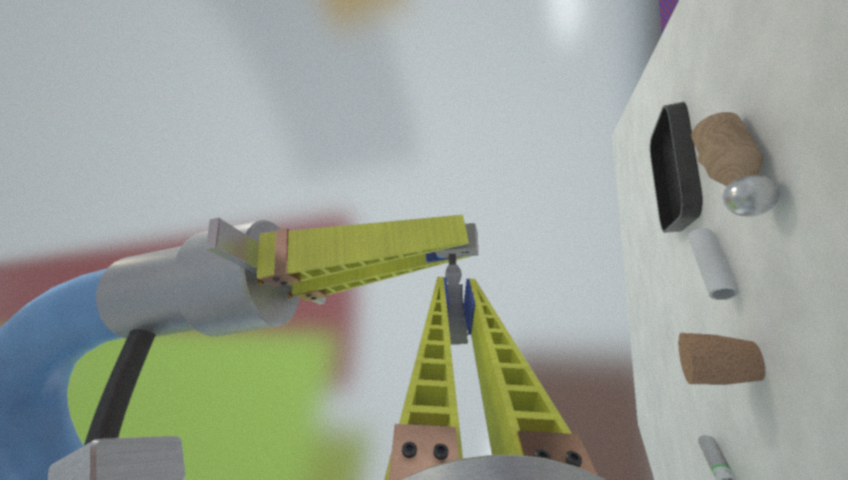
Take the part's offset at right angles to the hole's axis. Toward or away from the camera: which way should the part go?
Away from the camera
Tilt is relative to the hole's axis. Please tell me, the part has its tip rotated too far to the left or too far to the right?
Too far to the left.
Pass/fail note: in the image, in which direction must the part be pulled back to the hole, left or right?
Right
